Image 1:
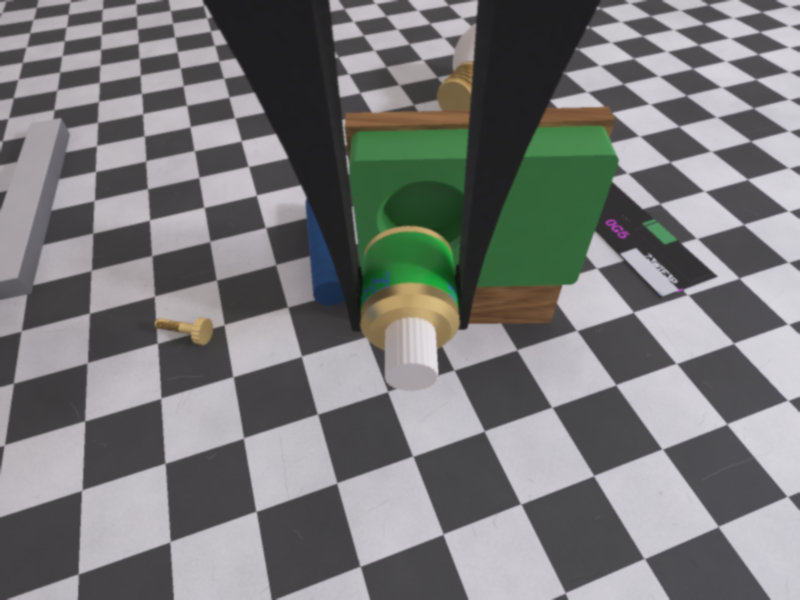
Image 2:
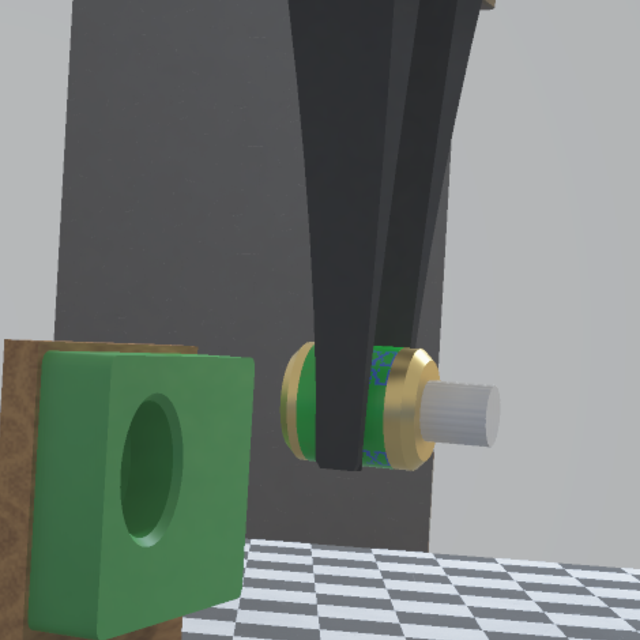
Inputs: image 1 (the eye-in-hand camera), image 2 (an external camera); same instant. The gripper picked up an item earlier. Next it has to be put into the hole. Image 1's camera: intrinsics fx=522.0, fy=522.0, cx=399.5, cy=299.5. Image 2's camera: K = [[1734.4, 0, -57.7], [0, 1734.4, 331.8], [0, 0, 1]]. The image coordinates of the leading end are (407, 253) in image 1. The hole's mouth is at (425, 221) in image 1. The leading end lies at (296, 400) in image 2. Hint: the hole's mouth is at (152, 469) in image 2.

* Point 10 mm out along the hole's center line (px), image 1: (426, 242)
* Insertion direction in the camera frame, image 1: [0.00, -0.76, 0.65]
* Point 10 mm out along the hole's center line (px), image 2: (197, 474)
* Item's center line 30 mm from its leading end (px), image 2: (451, 412)
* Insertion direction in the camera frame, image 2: [-0.86, -0.05, 0.51]
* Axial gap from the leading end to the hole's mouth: 32.2 mm
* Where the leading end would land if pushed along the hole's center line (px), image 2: (145, 388)
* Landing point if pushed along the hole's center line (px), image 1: (406, 178)

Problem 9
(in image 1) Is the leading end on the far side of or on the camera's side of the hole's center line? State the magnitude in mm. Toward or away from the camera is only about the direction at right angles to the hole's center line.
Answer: Camera's side, 17.2 mm

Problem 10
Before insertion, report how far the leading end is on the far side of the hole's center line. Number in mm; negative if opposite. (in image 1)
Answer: -17.2

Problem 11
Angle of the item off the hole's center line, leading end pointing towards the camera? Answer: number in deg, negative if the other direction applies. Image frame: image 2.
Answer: 0
